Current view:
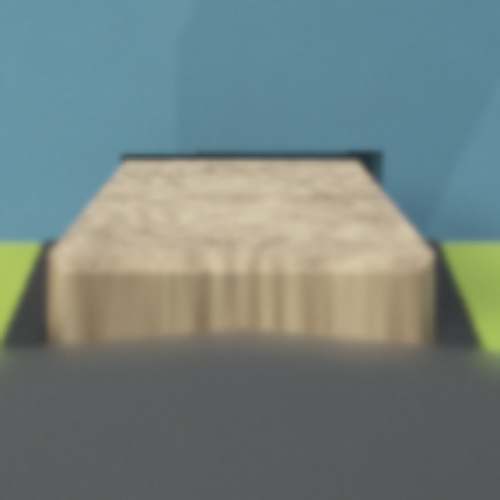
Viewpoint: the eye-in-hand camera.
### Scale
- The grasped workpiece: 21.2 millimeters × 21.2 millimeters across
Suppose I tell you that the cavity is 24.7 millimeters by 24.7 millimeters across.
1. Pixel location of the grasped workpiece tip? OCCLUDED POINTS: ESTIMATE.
(241, 275)

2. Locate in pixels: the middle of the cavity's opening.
(253, 282)

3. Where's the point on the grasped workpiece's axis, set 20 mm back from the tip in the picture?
(241, 306)

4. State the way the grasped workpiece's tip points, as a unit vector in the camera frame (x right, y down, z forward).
[0.00, -0.05, 1.00]

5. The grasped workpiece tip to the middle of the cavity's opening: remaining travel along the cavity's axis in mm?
Can't tell exactly when looking along the axis: probably 0 to 19 mm. A look from the side would help.

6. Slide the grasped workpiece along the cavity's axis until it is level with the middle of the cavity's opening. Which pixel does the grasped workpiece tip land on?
(241, 269)

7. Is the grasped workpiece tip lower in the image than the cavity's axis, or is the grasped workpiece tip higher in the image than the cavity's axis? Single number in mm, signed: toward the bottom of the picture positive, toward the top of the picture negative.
-1.3

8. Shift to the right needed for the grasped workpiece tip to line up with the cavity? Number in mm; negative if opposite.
1.2
